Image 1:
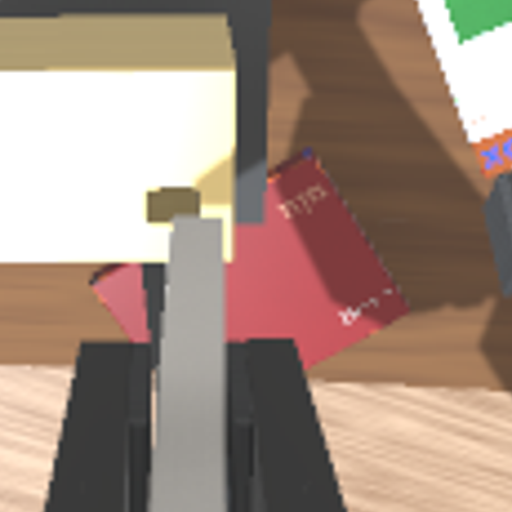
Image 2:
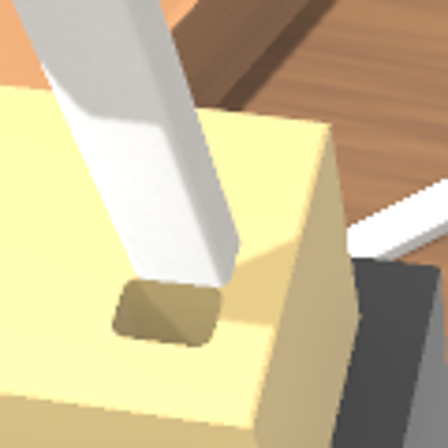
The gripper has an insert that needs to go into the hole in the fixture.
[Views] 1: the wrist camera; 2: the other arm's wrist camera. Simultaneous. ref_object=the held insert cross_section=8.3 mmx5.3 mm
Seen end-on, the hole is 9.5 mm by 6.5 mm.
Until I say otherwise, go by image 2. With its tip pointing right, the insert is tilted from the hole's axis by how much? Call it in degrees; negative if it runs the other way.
2
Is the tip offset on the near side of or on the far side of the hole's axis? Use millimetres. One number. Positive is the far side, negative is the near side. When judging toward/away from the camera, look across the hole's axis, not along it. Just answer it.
-2.1
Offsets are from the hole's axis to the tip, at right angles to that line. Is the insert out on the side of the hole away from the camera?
No
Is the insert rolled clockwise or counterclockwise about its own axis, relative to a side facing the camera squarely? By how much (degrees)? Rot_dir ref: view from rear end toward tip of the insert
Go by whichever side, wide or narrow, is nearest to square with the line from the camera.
Clockwise, 32 degrees
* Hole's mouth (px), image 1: x=172, y=206
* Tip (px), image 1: x=197, y=230
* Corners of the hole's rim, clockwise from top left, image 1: x=143, y=188, x=201, y=187, x=201, y=224, x=144, y=224
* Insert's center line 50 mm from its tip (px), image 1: x=191, y=391
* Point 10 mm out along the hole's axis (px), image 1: x=173, y=229
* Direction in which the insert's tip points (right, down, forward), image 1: [0.06, -0.43, 0.90]
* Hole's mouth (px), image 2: x=167, y=311
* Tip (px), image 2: x=188, y=256
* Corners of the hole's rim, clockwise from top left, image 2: x=126, y=275, x=226, y=288, x=209, y=349, x=107, y=335
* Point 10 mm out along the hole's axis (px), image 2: x=144, y=248
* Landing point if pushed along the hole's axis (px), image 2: x=208, y=319
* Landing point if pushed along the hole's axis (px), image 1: x=195, y=207
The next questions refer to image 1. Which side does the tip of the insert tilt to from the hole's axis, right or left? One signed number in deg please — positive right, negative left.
2
